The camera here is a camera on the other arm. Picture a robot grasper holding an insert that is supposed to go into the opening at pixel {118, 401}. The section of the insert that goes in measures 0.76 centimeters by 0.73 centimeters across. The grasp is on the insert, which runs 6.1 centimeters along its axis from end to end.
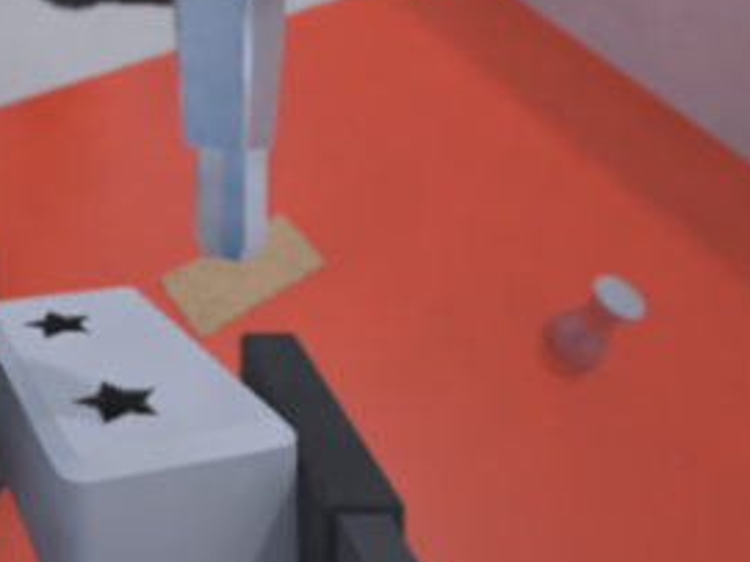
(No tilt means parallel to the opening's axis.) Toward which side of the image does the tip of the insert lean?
Left
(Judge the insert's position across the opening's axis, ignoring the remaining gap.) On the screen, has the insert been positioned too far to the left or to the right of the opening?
It has been positioned too far to the right.
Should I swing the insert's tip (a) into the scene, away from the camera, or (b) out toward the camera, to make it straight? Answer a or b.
a
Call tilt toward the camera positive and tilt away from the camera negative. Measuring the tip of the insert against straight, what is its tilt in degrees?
+4°
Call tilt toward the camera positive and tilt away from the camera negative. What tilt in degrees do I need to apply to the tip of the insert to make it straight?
-4°
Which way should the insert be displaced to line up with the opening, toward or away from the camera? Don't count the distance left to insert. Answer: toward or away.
away
